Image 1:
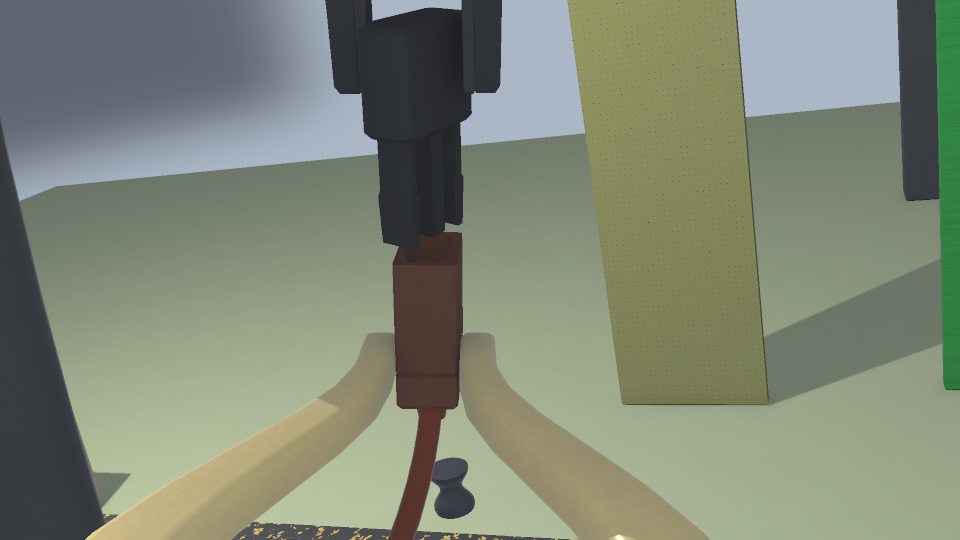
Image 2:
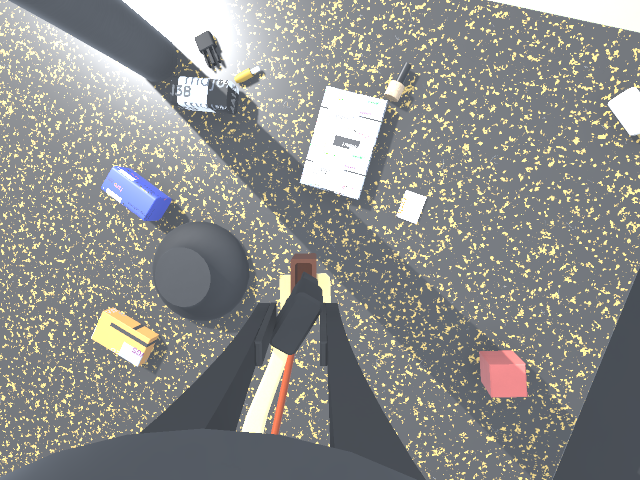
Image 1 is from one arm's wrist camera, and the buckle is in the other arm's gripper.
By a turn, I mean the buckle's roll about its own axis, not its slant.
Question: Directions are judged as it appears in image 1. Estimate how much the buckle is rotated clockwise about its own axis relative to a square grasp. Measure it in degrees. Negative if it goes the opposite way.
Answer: 31
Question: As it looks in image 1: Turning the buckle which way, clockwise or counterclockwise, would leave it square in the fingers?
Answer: Counterclockwise
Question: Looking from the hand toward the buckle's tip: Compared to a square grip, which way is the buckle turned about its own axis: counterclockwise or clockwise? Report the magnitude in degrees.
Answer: Clockwise, 31 degrees
